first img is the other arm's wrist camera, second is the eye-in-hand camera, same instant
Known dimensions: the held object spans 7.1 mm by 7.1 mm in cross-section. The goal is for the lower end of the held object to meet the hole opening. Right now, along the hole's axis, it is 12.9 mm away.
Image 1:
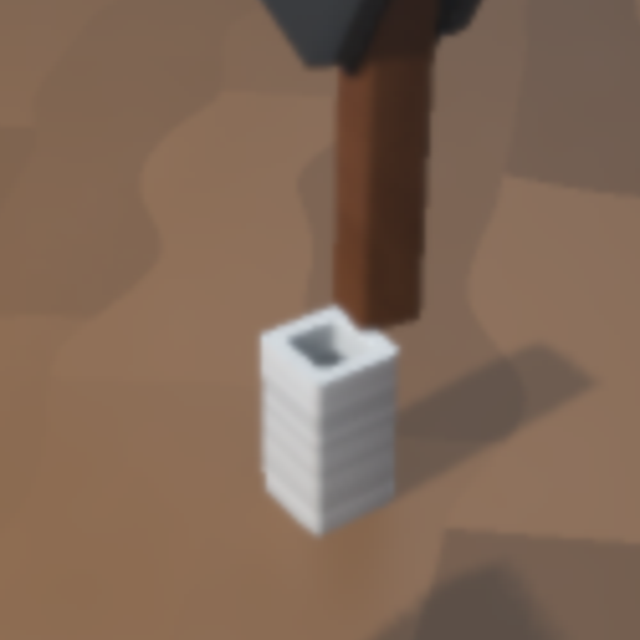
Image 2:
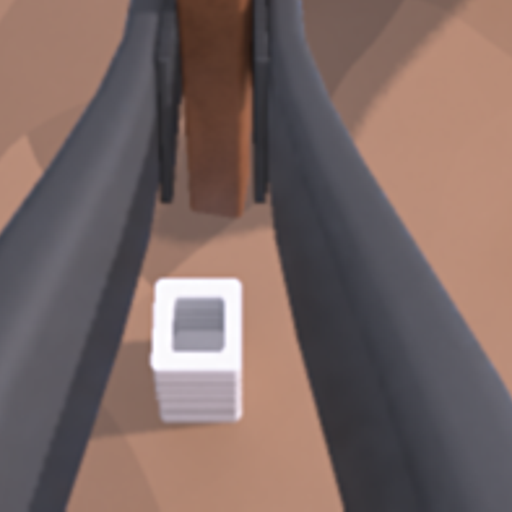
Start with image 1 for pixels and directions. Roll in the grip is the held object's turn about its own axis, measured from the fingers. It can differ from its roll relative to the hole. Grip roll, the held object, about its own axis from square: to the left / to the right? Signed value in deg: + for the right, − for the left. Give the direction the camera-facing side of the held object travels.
-10
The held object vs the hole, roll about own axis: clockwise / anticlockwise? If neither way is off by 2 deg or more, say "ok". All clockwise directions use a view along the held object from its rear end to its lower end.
Clockwise
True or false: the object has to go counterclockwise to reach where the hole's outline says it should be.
True.
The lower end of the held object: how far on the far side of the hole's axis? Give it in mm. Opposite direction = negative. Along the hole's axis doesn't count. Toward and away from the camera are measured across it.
-12
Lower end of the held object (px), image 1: [376, 310]
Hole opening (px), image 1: [329, 343]
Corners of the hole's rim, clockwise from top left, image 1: [284, 338], [337, 318], [374, 348], [321, 370]
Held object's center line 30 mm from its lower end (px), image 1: [386, 43]
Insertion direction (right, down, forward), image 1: [-0.08, 0.81, 0.58]
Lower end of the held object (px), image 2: [220, 190]
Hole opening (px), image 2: [197, 323]
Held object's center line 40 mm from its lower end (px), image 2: [216, 23]
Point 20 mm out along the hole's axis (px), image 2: [193, 263]
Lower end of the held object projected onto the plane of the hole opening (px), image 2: [220, 231]
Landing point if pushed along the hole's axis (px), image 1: [373, 409]
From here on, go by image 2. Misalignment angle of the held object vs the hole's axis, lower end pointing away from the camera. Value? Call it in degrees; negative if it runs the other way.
0
